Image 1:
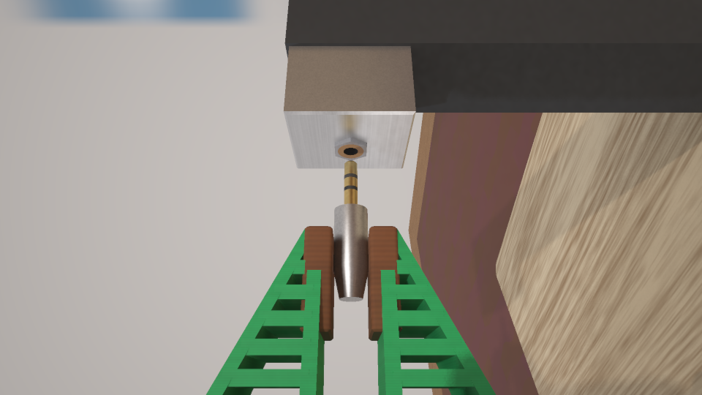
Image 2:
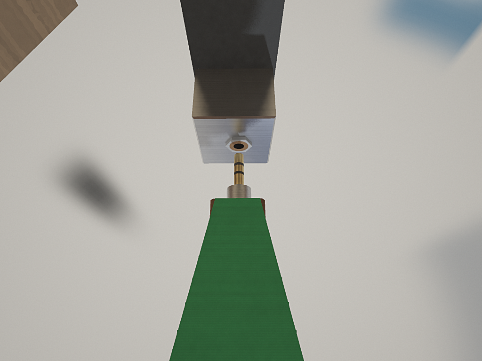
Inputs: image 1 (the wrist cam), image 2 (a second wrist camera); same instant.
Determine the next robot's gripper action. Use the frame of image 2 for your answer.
It's lined up and straight, so push it straight in.
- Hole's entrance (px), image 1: (350, 151)
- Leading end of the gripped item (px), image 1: (350, 162)
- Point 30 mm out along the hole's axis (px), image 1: (350, 257)
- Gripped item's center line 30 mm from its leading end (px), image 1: (351, 272)
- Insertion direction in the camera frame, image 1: [0.00, -0.90, 0.43]
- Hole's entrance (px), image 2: (238, 146)
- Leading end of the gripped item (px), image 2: (238, 154)
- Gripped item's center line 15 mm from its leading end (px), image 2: (238, 191)
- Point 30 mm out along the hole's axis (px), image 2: (238, 223)
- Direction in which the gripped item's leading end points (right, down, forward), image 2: [0.00, -0.90, 0.43]
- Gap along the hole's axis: 4 mm
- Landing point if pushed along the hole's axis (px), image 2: (238, 146)
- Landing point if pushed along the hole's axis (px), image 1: (350, 151)
